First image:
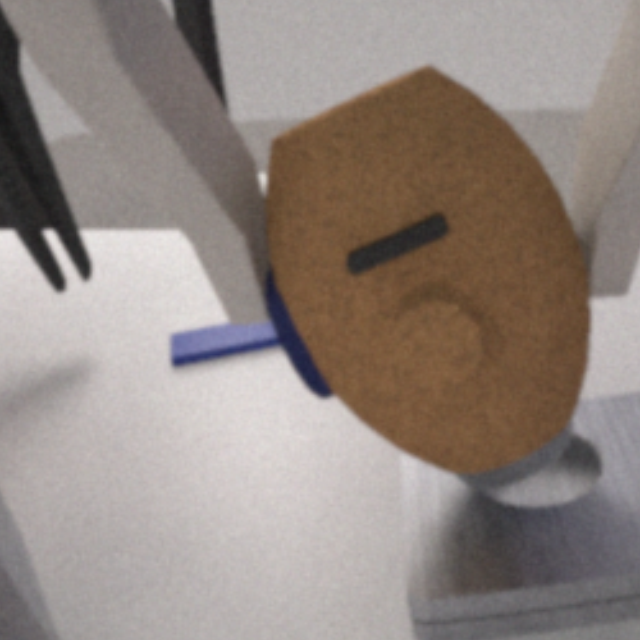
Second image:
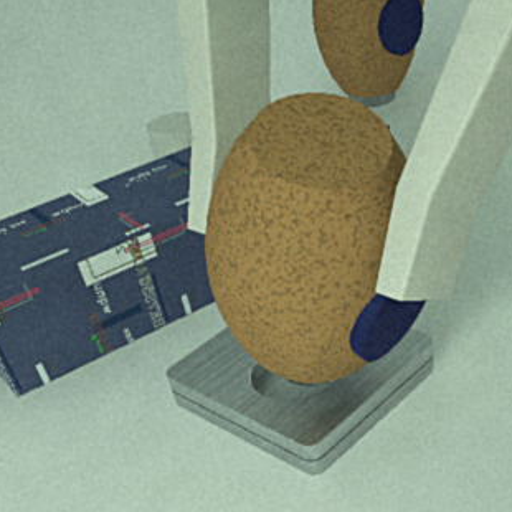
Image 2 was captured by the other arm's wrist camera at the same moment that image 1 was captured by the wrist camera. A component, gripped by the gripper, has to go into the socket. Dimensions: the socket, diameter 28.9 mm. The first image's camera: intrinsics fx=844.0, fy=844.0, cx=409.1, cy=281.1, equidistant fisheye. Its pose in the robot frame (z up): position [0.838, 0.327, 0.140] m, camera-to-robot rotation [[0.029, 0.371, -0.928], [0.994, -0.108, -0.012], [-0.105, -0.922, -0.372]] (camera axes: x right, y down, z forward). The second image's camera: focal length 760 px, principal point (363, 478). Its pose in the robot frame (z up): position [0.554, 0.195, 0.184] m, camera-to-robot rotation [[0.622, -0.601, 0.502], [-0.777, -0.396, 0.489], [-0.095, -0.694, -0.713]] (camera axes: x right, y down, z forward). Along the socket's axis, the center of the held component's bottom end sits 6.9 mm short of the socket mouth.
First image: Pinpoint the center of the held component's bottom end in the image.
(514, 449)

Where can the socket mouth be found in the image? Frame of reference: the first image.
(537, 464)

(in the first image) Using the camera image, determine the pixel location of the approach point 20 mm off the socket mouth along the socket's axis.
(534, 385)

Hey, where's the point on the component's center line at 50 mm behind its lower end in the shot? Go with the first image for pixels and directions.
(416, 239)

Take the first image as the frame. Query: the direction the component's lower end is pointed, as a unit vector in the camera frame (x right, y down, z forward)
[0.42, 0.87, 0.26]

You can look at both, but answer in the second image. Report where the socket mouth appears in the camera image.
(294, 369)

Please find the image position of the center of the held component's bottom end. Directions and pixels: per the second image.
(309, 352)

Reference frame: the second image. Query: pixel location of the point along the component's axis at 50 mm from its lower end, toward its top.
(315, 235)

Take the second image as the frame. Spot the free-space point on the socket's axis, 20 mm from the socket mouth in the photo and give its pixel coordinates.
(283, 318)

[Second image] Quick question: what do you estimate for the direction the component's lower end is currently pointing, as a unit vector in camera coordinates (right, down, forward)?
[-0.10, 0.47, 0.88]

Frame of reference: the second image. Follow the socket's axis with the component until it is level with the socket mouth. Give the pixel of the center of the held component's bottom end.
(312, 369)

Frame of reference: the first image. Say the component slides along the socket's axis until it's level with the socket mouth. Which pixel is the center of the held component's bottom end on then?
(516, 476)

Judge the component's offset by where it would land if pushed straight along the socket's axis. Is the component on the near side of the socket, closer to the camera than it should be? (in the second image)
Yes

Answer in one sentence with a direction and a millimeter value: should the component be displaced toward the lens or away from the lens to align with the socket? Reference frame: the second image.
It should be displaced 1.7 mm away from the lens.

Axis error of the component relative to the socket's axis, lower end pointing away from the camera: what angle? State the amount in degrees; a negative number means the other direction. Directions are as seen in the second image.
18

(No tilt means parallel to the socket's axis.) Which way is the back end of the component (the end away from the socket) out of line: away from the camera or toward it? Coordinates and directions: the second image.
Toward it

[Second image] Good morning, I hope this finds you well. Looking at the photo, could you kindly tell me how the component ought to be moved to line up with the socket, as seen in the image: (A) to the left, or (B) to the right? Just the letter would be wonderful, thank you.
A

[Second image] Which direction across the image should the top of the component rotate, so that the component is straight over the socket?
Left

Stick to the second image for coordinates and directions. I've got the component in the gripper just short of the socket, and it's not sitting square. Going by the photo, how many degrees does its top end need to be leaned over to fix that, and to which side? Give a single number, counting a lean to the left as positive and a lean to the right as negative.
8°

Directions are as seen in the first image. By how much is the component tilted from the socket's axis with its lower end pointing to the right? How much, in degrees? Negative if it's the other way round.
19

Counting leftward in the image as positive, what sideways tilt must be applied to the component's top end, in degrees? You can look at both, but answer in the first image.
-19°
